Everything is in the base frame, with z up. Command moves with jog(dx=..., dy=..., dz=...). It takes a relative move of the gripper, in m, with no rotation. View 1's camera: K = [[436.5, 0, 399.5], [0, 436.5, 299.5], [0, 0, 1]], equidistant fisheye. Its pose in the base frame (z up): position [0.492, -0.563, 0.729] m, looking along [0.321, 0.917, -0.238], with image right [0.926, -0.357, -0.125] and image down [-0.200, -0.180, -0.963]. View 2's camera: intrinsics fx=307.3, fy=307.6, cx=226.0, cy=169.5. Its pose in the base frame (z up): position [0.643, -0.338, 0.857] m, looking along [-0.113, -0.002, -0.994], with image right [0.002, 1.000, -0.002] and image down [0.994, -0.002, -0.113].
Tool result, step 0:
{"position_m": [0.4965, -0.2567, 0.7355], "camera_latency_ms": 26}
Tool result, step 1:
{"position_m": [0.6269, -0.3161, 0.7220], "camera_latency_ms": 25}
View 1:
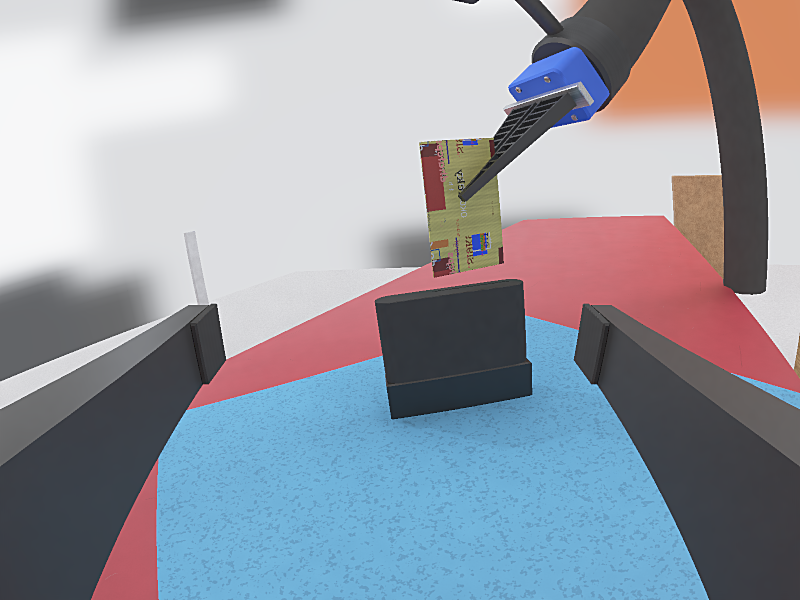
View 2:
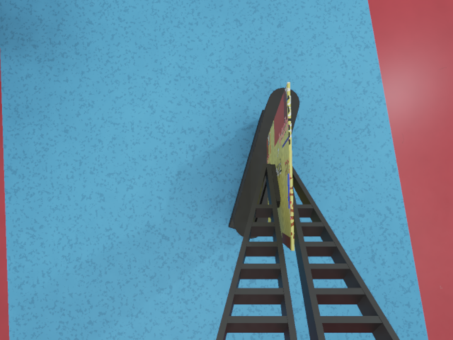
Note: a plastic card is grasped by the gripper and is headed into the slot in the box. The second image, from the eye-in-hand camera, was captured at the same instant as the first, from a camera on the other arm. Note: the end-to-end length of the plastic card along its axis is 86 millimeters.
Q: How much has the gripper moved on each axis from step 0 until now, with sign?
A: [0.1304, -0.0594, -0.0135]

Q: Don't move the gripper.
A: jog(dx=0.0000, dy=0.0000, dz=0.0000)

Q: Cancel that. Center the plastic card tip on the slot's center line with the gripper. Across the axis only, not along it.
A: jog(dx=0.0000, dy=-0.0001, dz=0.0000)
